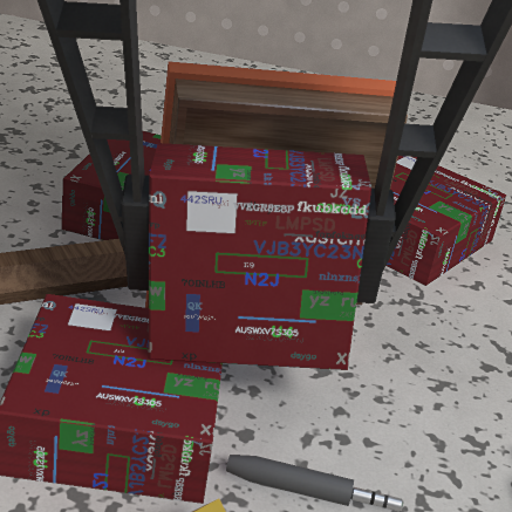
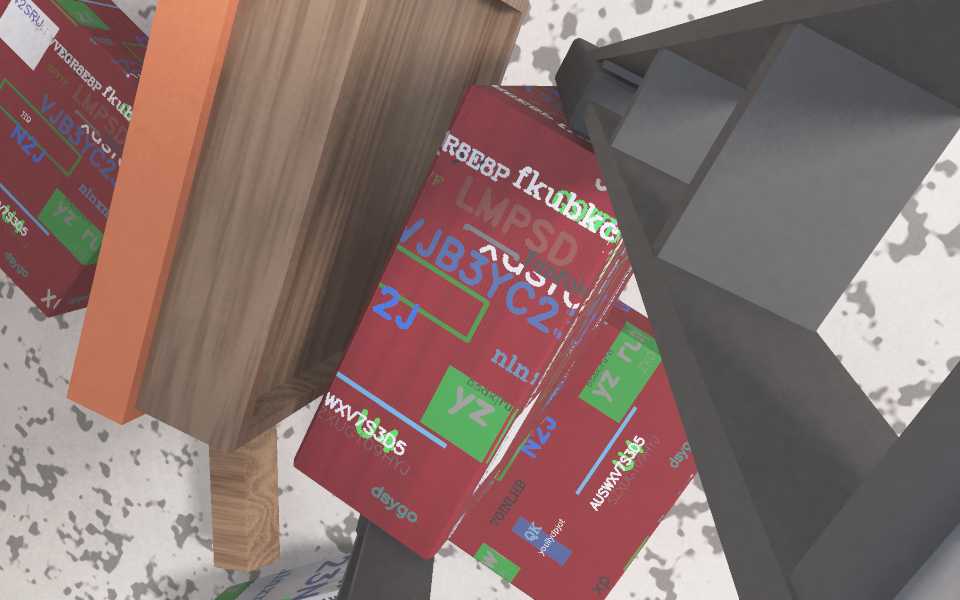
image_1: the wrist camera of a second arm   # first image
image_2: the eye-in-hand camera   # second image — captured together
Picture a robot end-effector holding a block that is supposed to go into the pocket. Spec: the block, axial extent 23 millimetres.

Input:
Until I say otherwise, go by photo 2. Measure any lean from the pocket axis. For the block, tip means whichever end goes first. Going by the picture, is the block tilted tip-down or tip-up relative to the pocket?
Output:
tip-up
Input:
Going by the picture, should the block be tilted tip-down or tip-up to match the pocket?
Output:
tip-down
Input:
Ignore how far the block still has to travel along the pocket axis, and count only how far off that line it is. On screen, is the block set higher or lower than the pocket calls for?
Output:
lower
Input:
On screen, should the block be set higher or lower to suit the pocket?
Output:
higher
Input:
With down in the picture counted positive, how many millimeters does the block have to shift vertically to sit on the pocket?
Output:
-6 mm
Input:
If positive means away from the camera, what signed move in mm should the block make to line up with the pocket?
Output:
-7 mm
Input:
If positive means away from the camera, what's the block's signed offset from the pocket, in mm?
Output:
+7 mm
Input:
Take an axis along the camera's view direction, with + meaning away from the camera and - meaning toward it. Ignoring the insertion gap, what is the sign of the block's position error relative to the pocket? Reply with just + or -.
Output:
+
